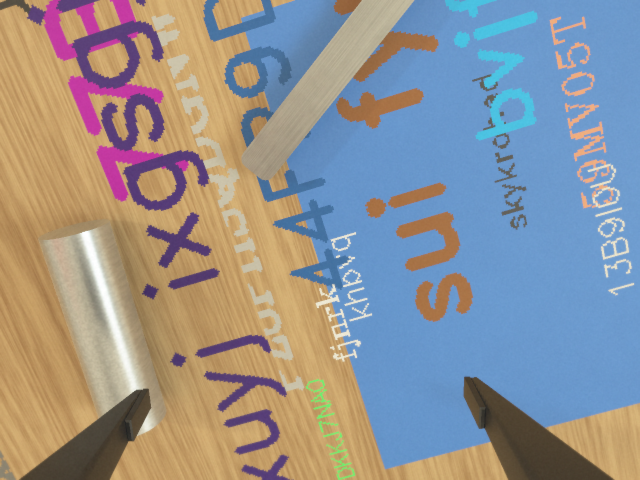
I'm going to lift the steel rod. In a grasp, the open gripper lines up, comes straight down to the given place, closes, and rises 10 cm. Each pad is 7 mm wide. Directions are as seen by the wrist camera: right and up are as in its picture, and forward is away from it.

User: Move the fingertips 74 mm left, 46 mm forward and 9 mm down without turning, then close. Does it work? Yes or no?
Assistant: Yes
